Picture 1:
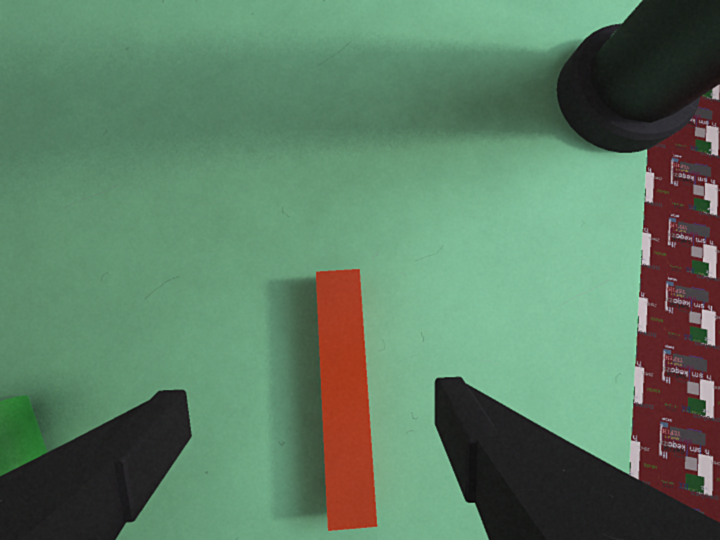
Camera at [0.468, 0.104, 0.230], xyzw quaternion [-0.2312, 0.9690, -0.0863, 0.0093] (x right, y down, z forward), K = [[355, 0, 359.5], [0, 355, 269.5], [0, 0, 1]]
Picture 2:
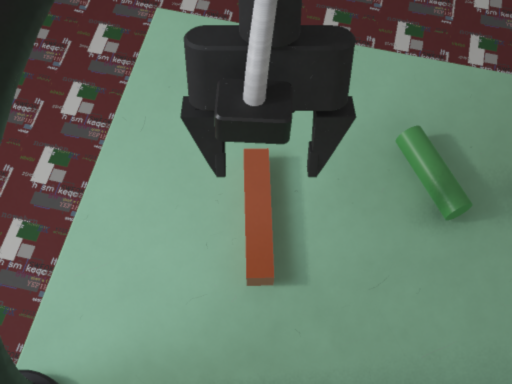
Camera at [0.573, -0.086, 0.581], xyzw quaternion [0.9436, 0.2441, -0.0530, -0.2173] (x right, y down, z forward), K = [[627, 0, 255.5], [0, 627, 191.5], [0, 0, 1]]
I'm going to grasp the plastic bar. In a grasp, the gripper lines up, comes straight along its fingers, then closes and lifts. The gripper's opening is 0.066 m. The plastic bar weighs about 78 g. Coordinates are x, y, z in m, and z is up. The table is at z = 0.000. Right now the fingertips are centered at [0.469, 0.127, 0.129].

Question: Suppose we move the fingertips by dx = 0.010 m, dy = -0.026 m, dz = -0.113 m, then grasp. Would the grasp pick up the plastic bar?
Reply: Yes
